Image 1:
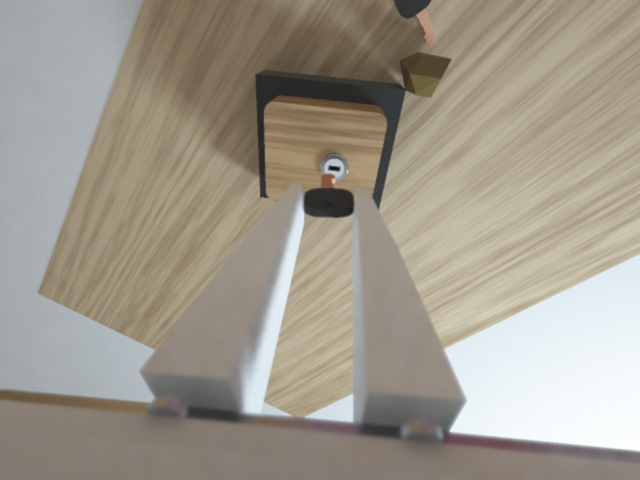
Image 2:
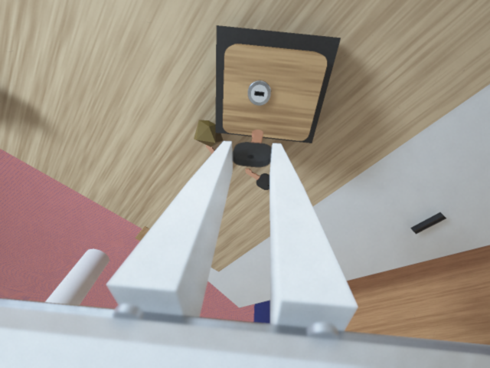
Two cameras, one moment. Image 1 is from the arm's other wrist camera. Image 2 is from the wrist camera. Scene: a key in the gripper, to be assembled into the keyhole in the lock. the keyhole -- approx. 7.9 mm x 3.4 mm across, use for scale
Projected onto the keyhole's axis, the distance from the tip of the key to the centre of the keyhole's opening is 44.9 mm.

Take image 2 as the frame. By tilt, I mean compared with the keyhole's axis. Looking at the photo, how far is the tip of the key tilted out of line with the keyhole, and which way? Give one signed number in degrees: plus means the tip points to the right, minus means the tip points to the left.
4°
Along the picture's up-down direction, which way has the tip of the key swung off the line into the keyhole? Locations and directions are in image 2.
Upward
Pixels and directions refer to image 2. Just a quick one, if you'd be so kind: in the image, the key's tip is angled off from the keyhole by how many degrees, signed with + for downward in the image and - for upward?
-2°
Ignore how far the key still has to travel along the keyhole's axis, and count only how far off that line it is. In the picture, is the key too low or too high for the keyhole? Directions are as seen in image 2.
It's too low in the picture.
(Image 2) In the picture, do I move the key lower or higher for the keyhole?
Move it higher in the picture.
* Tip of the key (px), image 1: (328, 175)
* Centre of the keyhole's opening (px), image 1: (334, 168)
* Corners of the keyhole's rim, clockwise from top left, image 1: (328, 165), (340, 166), (339, 171), (328, 170)
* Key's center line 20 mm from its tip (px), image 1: (328, 191)
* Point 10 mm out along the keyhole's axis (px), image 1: (333, 174)
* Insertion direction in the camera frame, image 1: [0.09, -0.57, 0.82]
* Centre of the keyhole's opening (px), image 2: (259, 93)
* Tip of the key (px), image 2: (258, 131)
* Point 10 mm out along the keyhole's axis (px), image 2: (258, 96)
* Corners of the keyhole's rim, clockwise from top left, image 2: (254, 90), (264, 91), (264, 96), (254, 95)
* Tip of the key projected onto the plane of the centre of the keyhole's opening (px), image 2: (260, 110)
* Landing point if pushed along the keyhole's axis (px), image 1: (333, 148)
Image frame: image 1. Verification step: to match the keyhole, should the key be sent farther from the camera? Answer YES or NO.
YES
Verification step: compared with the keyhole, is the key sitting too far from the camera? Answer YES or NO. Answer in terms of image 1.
NO
